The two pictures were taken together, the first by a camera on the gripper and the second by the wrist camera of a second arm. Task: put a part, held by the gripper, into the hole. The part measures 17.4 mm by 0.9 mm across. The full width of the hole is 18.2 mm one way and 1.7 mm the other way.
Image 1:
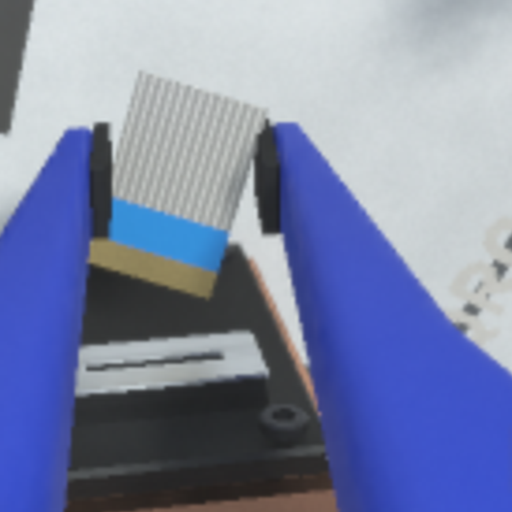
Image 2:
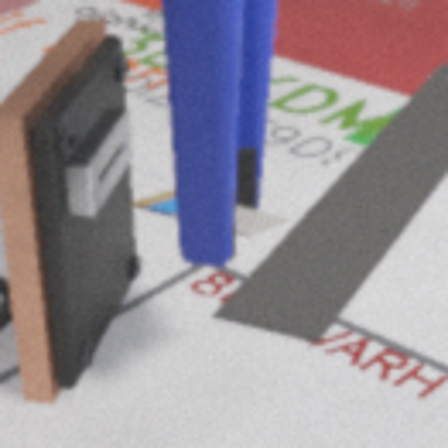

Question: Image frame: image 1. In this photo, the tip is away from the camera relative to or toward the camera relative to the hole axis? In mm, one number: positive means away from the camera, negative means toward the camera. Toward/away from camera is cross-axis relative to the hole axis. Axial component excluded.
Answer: +7.5
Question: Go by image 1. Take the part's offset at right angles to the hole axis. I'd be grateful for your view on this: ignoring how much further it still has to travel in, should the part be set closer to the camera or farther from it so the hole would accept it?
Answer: closer
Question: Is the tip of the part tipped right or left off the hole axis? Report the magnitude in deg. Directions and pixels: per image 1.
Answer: left, 17 degrees
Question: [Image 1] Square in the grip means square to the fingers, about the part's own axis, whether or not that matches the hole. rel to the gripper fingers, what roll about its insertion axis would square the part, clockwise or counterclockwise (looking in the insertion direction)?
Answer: counterclockwise
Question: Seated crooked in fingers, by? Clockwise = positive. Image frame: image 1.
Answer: +7°
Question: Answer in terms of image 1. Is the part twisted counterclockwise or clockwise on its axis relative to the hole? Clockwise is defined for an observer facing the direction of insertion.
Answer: clockwise
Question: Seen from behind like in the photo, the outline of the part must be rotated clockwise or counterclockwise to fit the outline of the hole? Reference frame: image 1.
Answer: counterclockwise
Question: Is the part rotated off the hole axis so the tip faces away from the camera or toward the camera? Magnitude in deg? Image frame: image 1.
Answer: toward, 3 degrees
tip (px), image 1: x=147, y=279
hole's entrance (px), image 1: x=154, y=361
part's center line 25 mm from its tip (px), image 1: x=198, y=109
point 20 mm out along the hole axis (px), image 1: x=150, y=224
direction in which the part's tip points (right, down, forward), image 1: [-0.27, 0.91, 0.31]
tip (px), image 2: x=153, y=197
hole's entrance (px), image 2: x=112, y=161
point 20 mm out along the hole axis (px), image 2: x=206, y=168
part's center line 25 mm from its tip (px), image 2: x=258, y=225
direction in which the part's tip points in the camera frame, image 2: [-0.85, -0.25, 0.46]
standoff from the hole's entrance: 8.4 mm
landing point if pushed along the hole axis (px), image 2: x=114, y=194
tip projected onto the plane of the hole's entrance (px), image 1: x=149, y=333
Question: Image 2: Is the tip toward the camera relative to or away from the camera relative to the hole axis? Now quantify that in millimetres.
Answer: away, 3.3 mm
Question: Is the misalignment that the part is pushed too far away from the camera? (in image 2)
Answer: Yes
